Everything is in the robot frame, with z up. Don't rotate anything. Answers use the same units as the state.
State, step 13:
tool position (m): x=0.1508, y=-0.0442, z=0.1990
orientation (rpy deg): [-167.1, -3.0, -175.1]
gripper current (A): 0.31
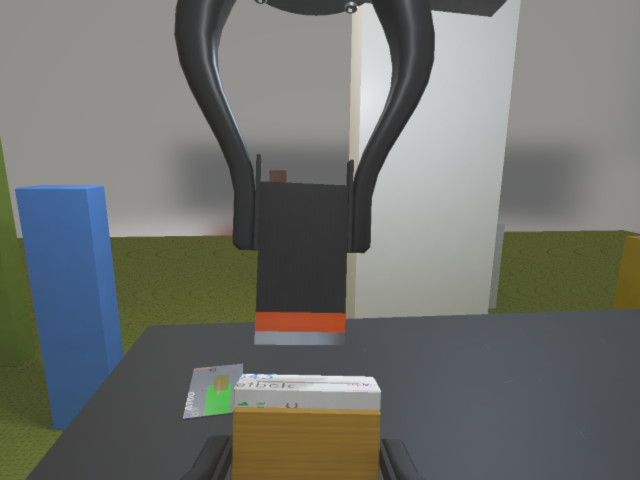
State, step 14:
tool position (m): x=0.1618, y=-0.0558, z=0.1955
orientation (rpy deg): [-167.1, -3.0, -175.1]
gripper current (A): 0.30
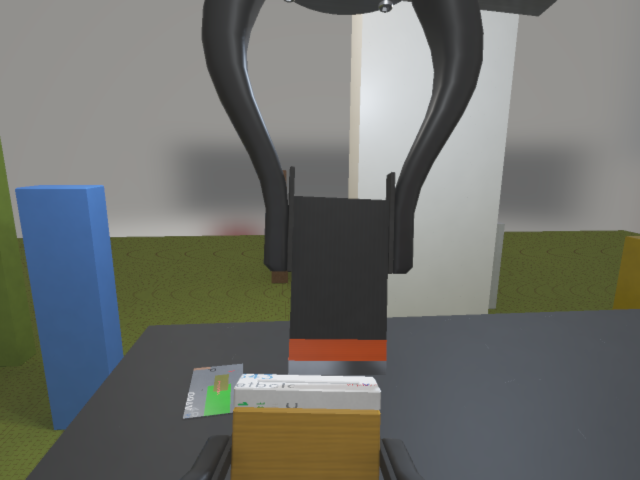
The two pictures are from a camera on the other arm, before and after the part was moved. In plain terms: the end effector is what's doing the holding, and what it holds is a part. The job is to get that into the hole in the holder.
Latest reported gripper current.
0.30 A

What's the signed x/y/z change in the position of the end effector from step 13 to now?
x=0.0110, y=-0.0116, z=-0.0035

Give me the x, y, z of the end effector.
x=0.1618, y=-0.0558, z=0.1955

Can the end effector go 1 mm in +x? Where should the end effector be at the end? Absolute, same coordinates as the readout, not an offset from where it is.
x=0.1628, y=-0.0558, z=0.1955
